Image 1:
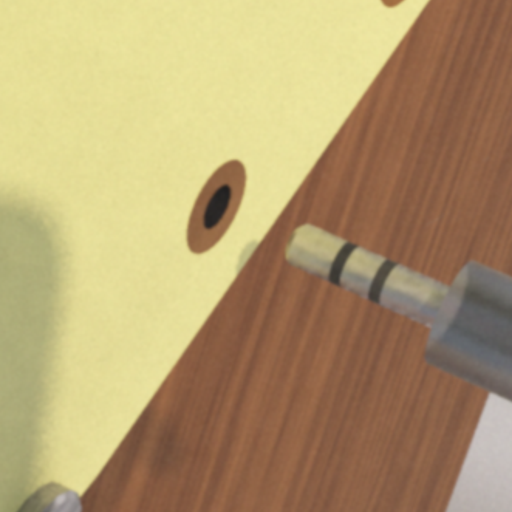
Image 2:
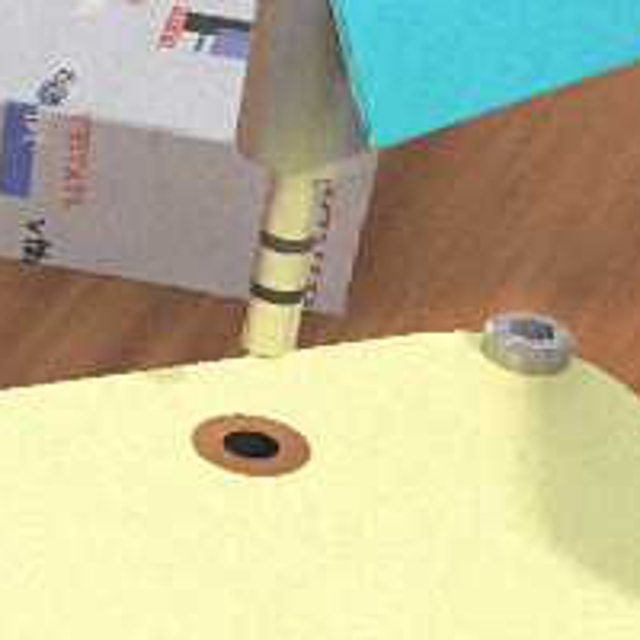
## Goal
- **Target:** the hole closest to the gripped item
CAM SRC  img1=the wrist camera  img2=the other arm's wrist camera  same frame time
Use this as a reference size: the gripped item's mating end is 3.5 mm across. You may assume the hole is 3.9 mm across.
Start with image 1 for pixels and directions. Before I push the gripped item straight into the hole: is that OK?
Yes. It's lined up and straight, so push it straight in.
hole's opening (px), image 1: [217, 206]
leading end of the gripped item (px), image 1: [293, 241]
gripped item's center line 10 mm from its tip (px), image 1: [405, 291]
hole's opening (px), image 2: [251, 445]
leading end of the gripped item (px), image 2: [266, 350]
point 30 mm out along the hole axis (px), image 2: [327, 9]
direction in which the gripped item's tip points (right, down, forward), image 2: [-0.08, 0.77, 0.63]
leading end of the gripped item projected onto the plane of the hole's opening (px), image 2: [250, 443]
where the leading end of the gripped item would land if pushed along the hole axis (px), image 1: [217, 208]
